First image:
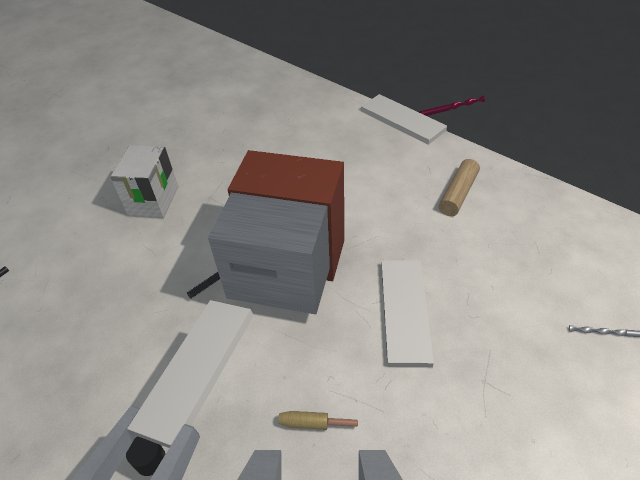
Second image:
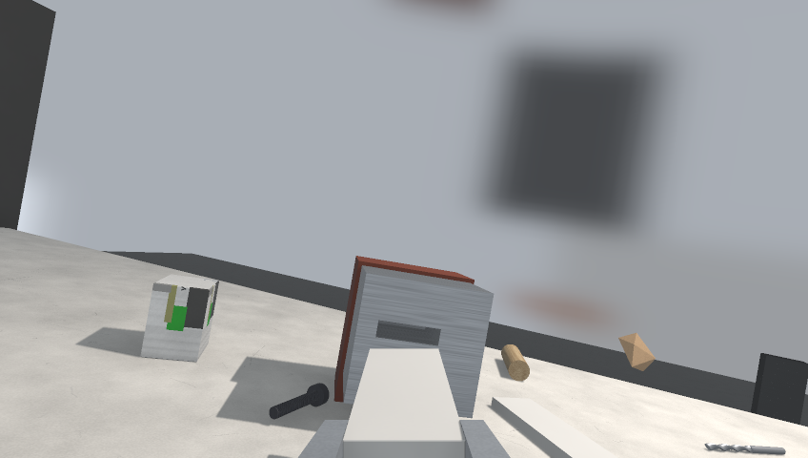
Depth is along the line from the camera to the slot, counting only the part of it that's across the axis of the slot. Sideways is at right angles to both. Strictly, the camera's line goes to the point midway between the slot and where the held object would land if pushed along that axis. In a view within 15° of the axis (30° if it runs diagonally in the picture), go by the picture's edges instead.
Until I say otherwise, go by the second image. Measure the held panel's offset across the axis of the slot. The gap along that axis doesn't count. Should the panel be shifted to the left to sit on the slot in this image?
No
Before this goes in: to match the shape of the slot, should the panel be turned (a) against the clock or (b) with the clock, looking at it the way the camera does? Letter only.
b
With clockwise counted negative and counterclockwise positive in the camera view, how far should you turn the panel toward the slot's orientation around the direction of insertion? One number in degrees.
-10°
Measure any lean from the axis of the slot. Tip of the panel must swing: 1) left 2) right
1
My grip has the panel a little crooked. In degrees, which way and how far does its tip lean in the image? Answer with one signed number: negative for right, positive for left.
-7°
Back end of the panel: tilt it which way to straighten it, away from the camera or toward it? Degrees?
Away from the camera, 5°
